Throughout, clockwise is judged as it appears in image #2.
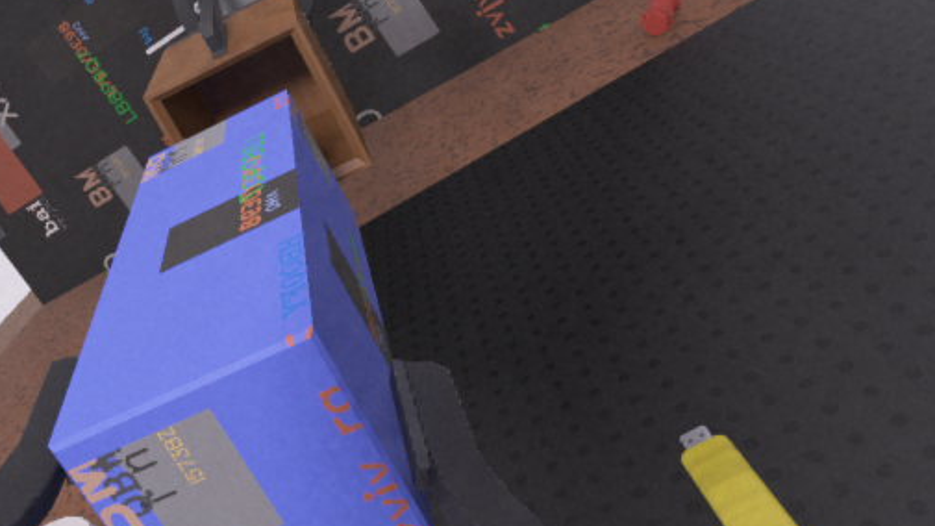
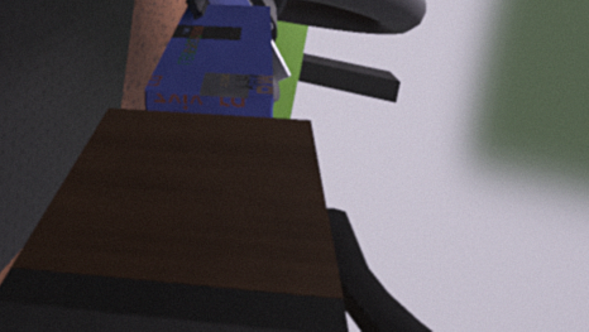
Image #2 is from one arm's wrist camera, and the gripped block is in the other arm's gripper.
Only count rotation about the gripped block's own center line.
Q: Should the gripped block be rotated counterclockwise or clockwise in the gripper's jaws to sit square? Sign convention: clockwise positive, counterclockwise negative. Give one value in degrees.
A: -29

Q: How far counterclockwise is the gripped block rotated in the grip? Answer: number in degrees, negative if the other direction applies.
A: -29

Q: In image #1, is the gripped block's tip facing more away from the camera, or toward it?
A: Away

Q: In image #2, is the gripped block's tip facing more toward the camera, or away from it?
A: Toward
